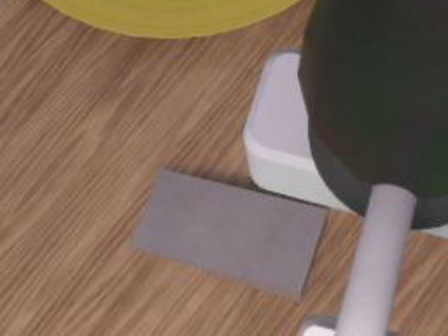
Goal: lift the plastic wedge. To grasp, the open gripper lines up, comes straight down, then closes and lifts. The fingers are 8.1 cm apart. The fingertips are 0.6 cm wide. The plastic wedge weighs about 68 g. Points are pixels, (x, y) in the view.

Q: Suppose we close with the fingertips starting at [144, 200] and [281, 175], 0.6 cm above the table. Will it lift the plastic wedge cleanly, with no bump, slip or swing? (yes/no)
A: no
